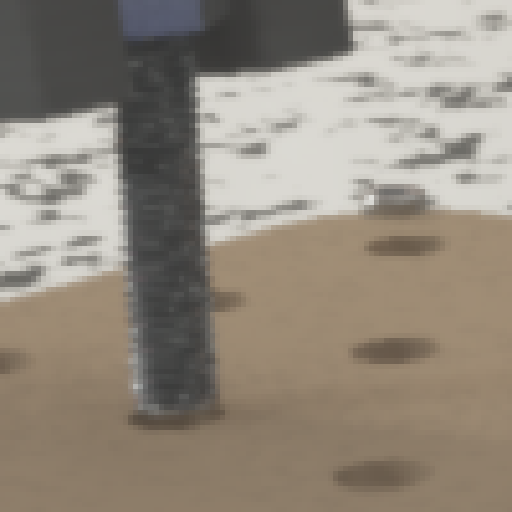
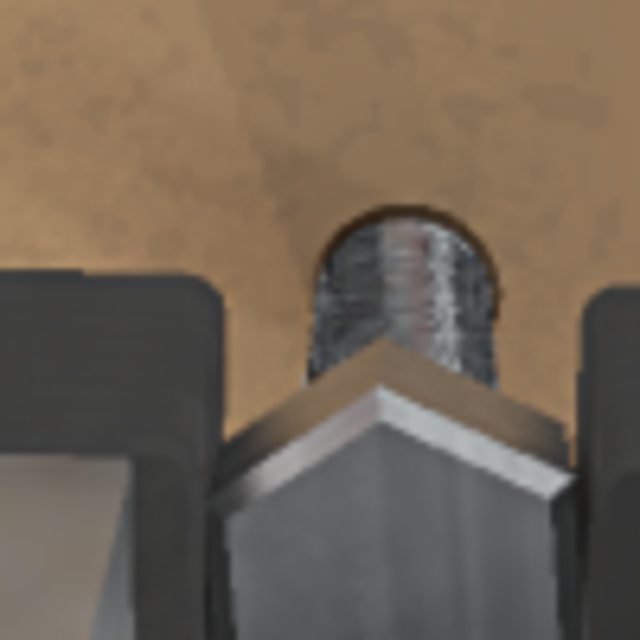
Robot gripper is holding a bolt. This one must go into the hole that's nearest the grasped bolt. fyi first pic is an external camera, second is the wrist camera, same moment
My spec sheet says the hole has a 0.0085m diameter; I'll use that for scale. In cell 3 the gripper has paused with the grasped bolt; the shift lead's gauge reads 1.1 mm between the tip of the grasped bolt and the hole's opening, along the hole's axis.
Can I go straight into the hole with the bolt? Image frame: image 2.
Yes. It's lined up and straight, so push it straight in.
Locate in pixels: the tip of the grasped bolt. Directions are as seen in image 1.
(176, 403)
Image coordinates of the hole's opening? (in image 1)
(176, 415)
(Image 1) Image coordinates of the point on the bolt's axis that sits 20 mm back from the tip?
(160, 180)
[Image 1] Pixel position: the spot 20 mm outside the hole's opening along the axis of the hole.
(160, 192)
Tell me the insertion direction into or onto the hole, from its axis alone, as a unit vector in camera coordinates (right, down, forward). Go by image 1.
[0.08, 0.92, 0.37]
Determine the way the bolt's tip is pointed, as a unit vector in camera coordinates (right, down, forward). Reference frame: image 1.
[0.08, 0.92, 0.37]
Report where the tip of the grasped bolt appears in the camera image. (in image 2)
(402, 303)
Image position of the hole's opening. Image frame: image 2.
(405, 296)
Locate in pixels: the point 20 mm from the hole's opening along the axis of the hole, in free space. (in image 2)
(402, 417)
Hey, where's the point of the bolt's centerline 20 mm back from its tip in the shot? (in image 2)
(399, 427)
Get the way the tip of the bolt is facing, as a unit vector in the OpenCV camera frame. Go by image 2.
[0.08, -0.28, 0.96]
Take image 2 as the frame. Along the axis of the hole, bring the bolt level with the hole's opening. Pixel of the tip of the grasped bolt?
(403, 298)
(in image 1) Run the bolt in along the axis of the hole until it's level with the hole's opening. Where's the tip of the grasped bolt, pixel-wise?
(177, 415)
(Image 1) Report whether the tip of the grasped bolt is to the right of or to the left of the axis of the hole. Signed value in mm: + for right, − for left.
0.0
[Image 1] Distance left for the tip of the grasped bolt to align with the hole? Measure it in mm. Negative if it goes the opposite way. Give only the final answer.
0.0
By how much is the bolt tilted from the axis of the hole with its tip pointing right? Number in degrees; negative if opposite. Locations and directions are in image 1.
0.0
